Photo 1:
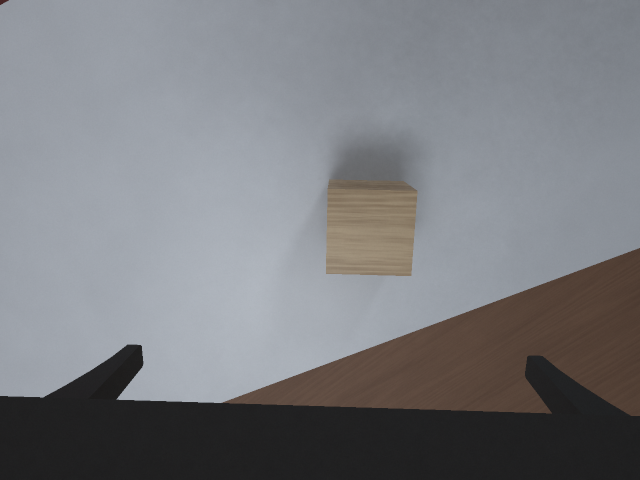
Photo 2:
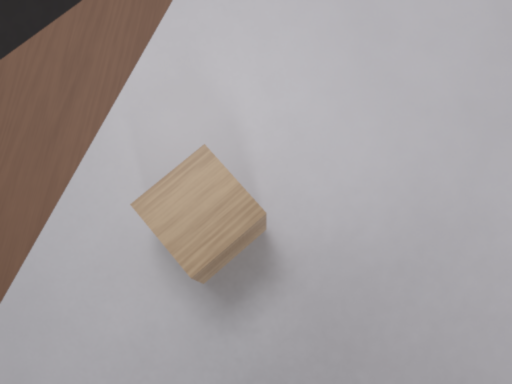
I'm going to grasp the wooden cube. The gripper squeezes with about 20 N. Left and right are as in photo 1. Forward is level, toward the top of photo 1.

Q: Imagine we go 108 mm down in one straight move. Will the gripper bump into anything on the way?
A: No
